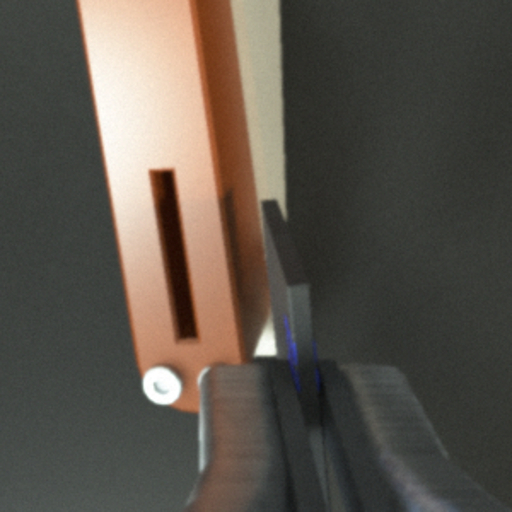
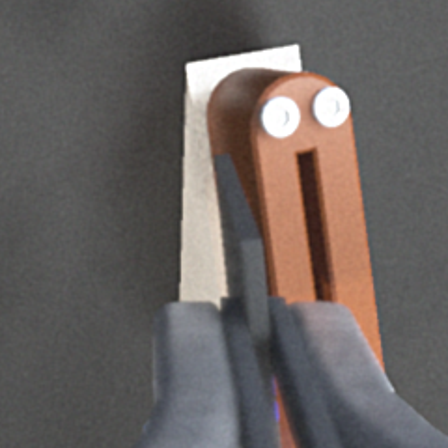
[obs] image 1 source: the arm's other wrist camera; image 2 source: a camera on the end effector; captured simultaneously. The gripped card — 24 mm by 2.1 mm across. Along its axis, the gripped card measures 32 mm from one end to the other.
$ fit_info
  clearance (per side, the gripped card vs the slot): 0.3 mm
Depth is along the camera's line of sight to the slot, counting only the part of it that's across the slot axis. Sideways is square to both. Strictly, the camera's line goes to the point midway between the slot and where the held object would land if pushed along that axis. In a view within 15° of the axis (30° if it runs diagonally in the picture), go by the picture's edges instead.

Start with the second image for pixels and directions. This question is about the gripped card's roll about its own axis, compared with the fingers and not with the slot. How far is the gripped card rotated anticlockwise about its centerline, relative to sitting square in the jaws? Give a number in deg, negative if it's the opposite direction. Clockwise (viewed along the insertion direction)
7

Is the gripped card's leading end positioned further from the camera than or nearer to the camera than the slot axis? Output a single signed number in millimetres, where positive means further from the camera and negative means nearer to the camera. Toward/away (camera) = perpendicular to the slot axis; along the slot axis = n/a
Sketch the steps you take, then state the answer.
The second image: leading end at x=229, y=240, slot at x=317, y=235
The first image: leading end at x=277, y=288, slot at x=175, y=258
Let g be the gap along the axis, d the offset away from the second image's camera, and s the offset downward in the second image
s ≈ 6.8 mm
In the second image it looks -10.1 mm out along the axis: 0.5 g + 0.86 d - 0.05 s = -10.1
In the first image it looks 13.2 mm across the axis (right is positive): -1.0 d = 13.2
Solving: g = 3.2 mm, d = -13.2 mm
Answer: -13.2

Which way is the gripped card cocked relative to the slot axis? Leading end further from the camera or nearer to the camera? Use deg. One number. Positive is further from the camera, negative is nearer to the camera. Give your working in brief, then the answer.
Leading end at x=229, y=240
30 mm back along its center line: x=259, y=350
If it were straight, that would be at x=335, y=314
The difference has a component of 43.2 px nearer to the camera
At about 8.77 px/mm, that's 43.2 / 8.77 = 4.9 mm
Its tail end leans asin(4.9 / 30) = 9° that way, so its leading end points further from the camera
Answer: 9
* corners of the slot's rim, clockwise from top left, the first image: x=152, y=172, x=171, y=171, x=197, y=340, x=178, y=341
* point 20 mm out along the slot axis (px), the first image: x=125, y=328
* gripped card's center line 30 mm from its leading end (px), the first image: x=307, y=398
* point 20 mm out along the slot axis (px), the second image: x=391, y=275
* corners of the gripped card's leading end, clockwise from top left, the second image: x=213, y=155, x=228, y=153, x=245, y=323, x=230, y=325
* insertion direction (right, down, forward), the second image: [-0.32, -0.01, 0.95]
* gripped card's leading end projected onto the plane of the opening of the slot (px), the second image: x=221, y=234
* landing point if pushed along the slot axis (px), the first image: x=281, y=278

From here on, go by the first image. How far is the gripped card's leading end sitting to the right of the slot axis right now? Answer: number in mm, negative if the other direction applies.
13.9
